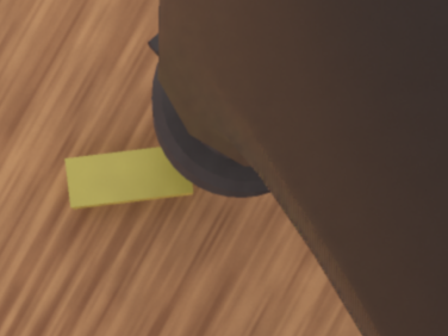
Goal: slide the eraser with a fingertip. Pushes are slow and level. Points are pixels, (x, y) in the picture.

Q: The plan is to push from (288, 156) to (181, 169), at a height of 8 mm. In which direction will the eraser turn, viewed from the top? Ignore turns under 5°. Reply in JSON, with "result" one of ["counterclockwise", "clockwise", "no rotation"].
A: {"result": "no rotation"}
